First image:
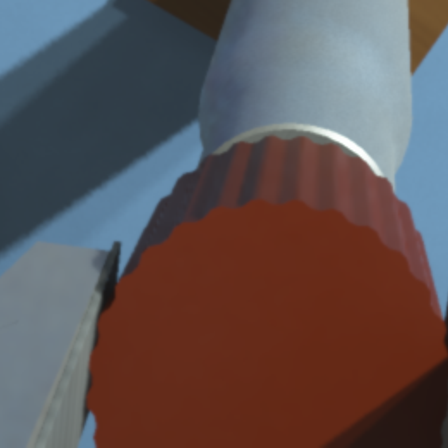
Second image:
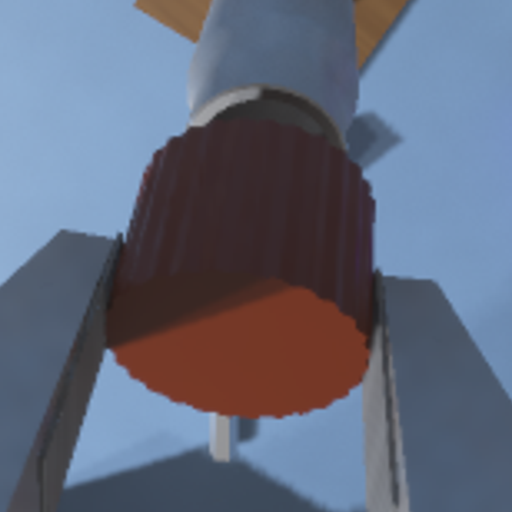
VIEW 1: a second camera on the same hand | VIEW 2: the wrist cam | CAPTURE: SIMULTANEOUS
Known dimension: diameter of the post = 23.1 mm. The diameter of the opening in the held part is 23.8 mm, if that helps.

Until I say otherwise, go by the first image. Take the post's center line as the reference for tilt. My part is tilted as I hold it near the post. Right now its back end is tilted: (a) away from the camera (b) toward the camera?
b
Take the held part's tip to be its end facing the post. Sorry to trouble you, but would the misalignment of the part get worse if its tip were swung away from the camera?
Yes
